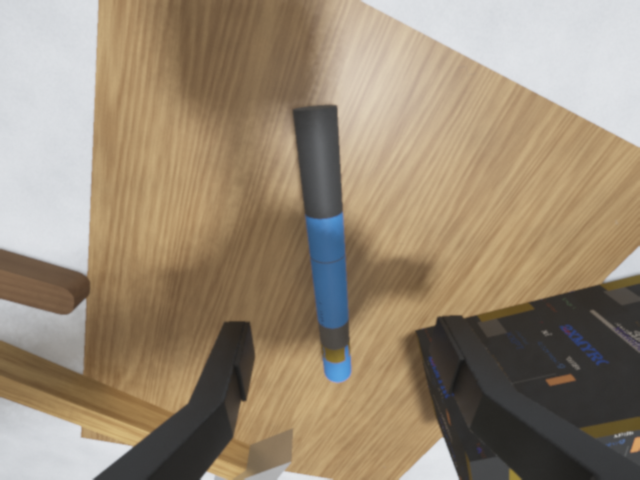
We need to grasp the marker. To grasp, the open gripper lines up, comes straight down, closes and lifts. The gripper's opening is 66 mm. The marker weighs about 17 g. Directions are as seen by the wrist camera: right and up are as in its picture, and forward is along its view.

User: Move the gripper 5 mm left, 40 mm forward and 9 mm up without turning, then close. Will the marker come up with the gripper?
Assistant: Yes

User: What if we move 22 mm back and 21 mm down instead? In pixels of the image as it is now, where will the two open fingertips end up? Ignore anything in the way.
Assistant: [236, 434] and [459, 426]

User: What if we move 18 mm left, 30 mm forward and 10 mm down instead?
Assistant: [229, 338] and [370, 334]

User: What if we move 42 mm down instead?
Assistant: [253, 453] and [432, 447]

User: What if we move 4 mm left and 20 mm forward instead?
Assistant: [255, 323] and [406, 319]

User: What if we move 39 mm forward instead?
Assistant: [270, 313] and [403, 309]

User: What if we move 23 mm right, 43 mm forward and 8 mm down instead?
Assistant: [317, 325] and [445, 322]
